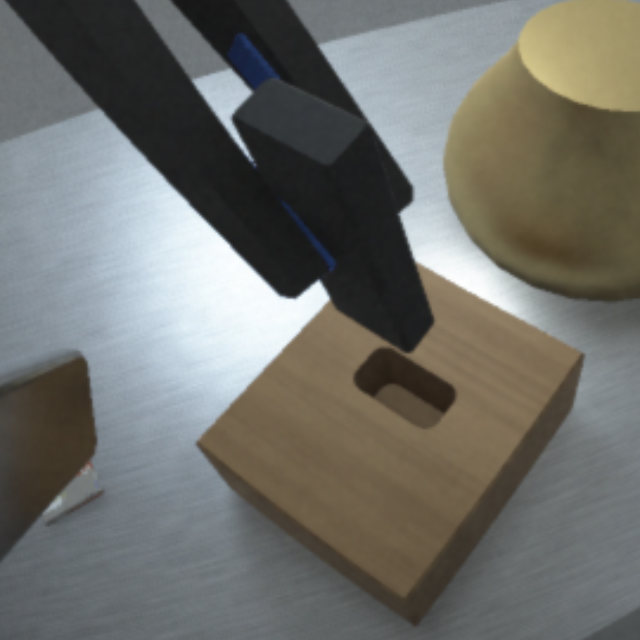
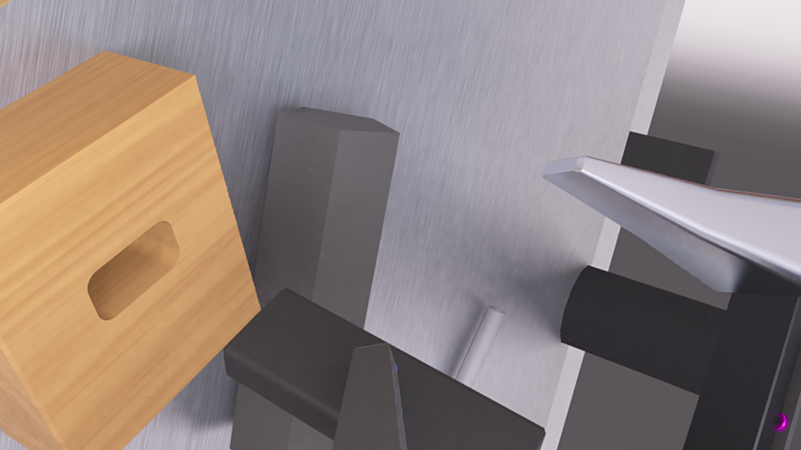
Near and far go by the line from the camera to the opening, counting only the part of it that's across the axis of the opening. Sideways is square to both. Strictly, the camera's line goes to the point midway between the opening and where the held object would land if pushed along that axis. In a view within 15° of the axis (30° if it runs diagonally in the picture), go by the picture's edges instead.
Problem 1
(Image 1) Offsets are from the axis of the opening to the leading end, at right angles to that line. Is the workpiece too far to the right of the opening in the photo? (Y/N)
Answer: N
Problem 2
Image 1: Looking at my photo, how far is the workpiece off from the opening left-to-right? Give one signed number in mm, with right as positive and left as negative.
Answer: -2 mm
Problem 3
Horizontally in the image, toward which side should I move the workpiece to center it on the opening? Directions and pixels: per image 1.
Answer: The right.
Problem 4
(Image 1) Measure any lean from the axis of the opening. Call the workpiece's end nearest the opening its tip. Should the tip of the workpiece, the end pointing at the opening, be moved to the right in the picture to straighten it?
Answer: No
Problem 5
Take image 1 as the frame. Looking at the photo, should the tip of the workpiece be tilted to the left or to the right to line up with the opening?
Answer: To the left.
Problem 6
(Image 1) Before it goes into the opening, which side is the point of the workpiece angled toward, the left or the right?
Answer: It's angled toward the right.
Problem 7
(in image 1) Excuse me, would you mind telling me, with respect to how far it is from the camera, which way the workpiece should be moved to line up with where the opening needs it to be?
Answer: Farther from the camera
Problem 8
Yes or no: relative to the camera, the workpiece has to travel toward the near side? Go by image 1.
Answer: No
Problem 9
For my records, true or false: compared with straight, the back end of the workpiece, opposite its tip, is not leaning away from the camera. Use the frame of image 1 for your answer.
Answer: True
